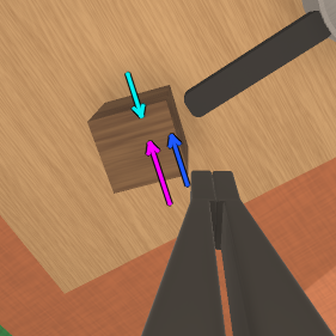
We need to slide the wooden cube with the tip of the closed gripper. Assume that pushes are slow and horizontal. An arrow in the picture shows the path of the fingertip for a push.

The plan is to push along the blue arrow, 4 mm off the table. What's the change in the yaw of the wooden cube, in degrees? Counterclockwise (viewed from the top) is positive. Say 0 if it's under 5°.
18
